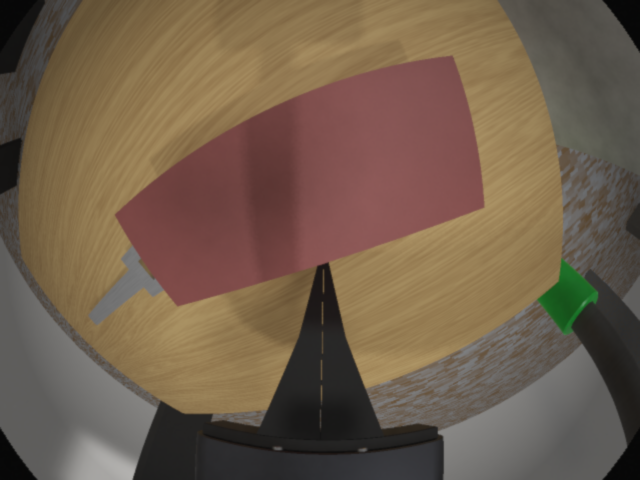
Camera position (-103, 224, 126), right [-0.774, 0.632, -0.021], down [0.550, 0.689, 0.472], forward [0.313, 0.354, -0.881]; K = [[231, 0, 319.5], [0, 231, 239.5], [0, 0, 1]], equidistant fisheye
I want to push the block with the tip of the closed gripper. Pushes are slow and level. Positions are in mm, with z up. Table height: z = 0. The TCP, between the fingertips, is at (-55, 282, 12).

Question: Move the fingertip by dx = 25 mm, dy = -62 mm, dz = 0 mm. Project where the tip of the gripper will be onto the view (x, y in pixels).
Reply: (220, 212)

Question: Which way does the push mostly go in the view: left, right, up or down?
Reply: left

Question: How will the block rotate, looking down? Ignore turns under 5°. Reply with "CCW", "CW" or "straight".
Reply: CW

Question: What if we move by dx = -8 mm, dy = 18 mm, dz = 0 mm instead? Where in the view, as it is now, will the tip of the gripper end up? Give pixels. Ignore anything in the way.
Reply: (351, 274)
